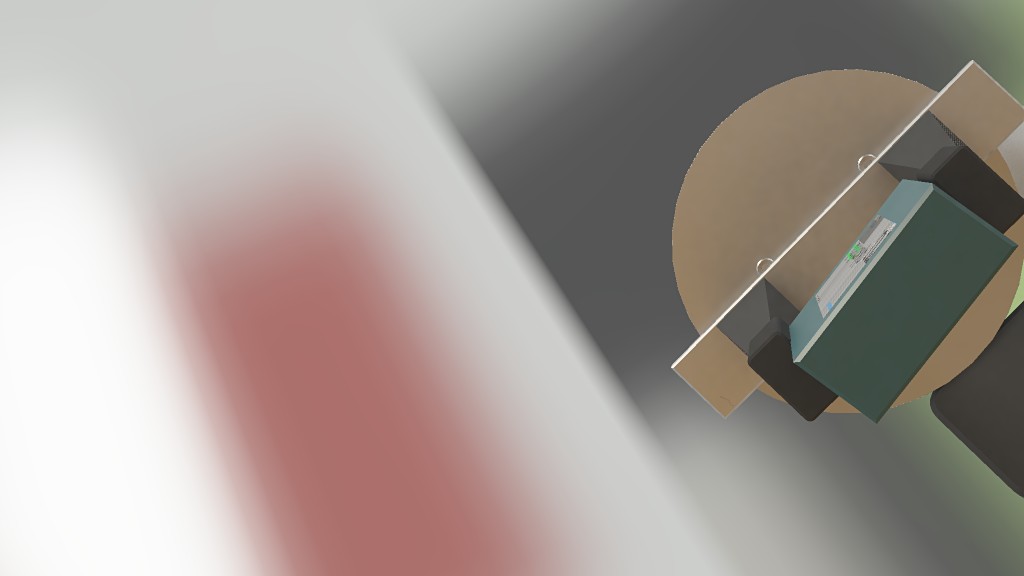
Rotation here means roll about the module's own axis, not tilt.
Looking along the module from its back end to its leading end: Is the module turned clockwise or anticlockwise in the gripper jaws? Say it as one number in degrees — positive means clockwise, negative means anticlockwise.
7

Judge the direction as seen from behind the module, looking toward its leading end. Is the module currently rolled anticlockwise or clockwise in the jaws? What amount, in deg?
Clockwise, 7 degrees

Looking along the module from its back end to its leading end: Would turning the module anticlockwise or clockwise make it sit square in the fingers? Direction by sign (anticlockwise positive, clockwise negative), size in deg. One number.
7

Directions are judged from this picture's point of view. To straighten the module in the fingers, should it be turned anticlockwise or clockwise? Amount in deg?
Clockwise, 7 degrees
